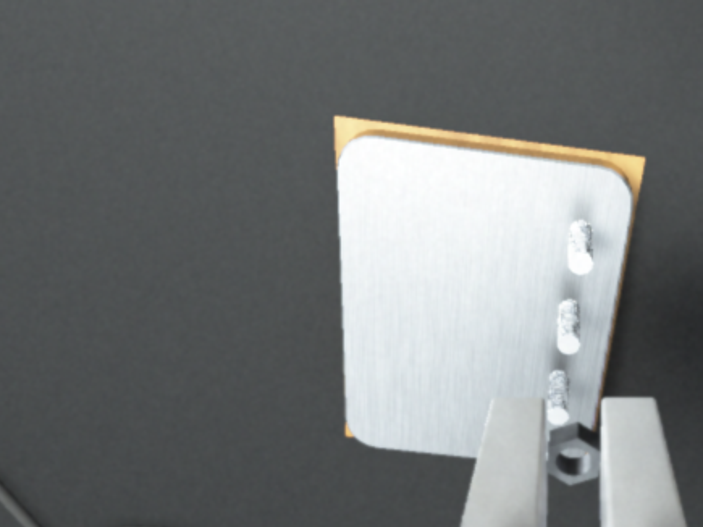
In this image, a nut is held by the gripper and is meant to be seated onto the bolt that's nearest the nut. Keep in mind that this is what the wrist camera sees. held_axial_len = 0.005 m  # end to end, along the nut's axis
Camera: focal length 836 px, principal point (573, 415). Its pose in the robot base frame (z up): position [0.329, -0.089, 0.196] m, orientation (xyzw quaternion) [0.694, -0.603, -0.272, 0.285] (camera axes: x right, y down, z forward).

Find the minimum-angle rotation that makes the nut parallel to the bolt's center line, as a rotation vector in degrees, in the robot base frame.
[0, 1, 0]
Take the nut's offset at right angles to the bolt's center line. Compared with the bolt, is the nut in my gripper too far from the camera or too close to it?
It's too far from the camera.
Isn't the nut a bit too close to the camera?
No
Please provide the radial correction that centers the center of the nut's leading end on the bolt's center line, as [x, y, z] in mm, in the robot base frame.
[5.3, -0.3, -1.0]
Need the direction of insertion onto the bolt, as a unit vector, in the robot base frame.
[-0.18, 0.00, -0.98]
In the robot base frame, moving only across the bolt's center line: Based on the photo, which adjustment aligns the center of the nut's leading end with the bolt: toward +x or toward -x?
+x
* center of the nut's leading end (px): (574, 444)
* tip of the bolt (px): (580, 263)
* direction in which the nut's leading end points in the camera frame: [0.02, -0.60, 0.80]
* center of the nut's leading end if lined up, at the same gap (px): (579, 420)
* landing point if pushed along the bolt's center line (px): (576, 283)
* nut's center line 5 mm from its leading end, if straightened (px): (573, 461)
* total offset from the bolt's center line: 5.4 mm
